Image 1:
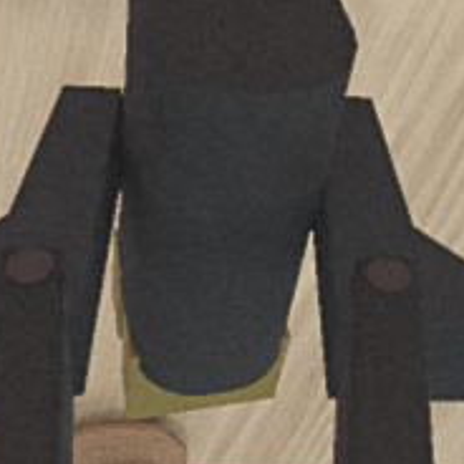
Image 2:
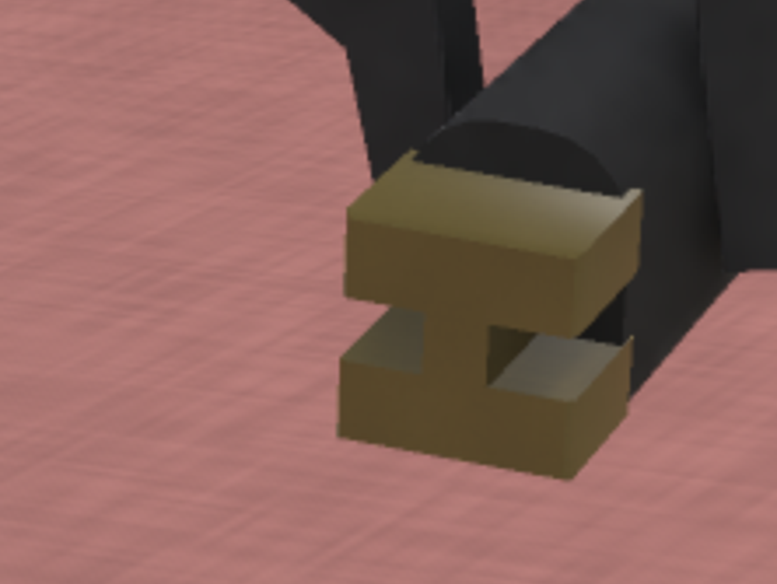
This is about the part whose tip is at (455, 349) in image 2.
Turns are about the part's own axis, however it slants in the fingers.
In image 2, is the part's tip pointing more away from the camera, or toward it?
Toward
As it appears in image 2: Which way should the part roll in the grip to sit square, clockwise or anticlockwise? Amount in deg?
12° anticlockwise
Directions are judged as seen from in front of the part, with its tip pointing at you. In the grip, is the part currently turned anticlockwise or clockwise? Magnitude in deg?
12° clockwise
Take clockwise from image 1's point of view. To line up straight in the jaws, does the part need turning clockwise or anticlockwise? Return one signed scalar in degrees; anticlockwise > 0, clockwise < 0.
-12
